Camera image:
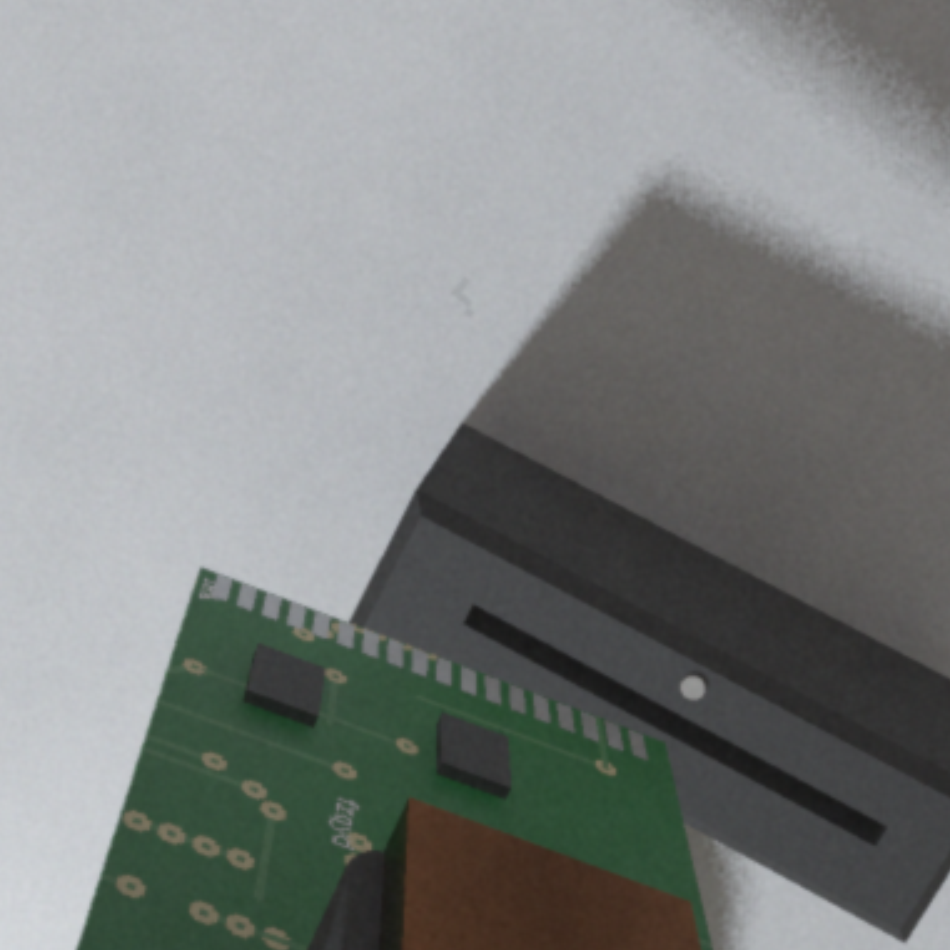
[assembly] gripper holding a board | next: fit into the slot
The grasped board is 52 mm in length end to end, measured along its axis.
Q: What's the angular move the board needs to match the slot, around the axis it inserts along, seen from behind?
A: 3 degrees clockwise
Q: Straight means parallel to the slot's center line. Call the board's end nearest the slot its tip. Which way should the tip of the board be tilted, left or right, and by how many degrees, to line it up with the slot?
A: Right, 11 degrees
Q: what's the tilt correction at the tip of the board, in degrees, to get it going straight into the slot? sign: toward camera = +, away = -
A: -6°
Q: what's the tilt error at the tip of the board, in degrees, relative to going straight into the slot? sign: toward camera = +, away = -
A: +6°
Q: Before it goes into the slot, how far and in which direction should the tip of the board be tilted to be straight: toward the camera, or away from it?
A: 6° away from the camera
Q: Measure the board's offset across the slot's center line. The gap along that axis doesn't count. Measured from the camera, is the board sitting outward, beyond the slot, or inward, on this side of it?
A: Inward
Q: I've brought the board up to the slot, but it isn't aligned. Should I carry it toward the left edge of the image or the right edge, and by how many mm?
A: The right edge, 19.8 mm
